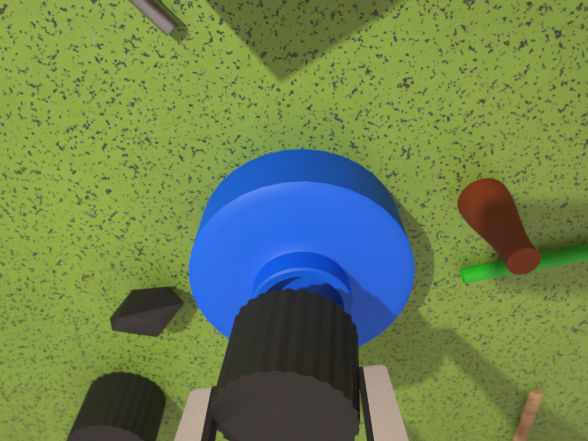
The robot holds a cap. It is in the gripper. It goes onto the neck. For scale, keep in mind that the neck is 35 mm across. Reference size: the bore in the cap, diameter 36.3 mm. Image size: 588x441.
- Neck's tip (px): (302, 309)
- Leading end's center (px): (294, 336)
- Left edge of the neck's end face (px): (253, 309)
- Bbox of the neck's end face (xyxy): [253, 270, 351, 344]
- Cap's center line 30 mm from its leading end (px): (284, 419)
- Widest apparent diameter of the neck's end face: 98 px
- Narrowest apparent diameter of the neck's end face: 73 px
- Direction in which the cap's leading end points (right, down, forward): [0.09, -0.54, 0.83]
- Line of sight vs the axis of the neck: 42.6°
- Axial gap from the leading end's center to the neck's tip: 12.8 mm
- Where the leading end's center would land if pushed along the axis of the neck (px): (294, 308)
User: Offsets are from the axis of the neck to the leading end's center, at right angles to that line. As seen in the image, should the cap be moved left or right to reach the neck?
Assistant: Right
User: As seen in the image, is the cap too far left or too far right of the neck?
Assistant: Too far left
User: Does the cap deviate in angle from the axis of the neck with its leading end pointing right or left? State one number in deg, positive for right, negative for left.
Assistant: 5.2
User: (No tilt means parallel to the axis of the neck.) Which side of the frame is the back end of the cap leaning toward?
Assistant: Left
